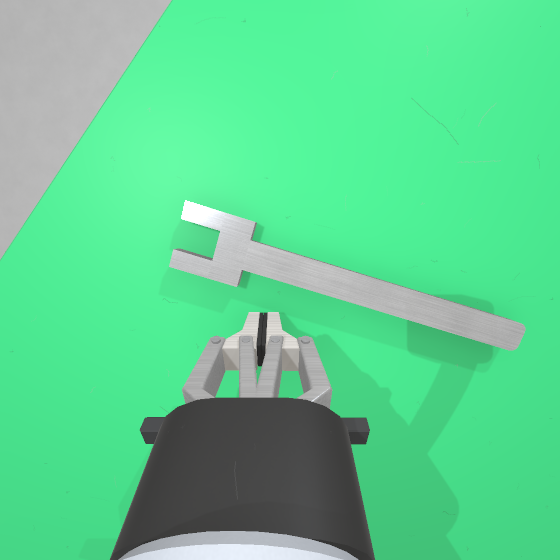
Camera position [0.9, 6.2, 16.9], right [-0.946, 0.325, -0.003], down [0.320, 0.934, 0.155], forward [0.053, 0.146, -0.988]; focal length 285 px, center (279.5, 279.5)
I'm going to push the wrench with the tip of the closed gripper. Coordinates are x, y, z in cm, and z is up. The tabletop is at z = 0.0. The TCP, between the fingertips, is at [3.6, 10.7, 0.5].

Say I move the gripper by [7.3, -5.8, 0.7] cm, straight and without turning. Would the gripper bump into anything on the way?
No

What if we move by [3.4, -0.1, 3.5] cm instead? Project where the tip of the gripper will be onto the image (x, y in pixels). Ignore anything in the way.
[192, 365]
